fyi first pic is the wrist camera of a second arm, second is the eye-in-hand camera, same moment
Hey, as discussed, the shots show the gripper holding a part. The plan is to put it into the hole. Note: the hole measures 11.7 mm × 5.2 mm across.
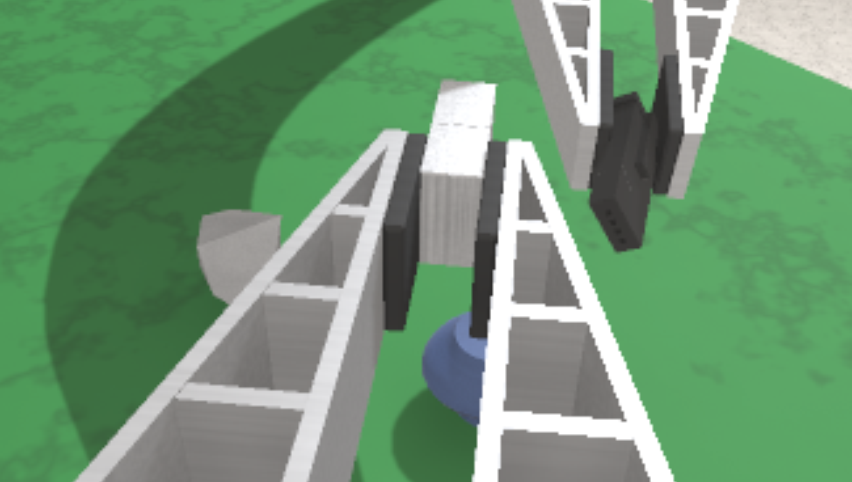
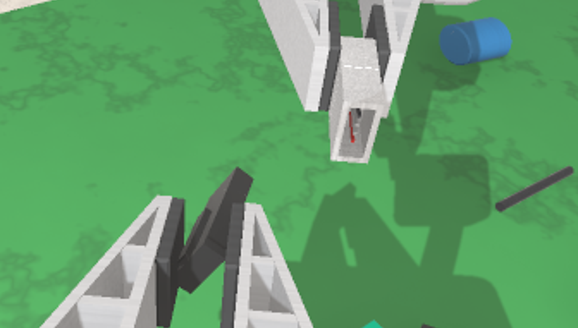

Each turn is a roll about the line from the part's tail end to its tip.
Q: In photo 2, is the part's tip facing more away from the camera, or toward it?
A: Away
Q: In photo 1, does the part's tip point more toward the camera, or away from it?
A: Toward
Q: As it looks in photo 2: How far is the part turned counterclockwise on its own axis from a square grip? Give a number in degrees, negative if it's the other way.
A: -31
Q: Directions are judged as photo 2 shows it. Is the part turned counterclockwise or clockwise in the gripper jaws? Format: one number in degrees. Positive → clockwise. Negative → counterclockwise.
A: +31
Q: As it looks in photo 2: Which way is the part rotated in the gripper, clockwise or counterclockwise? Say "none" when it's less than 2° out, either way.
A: Clockwise
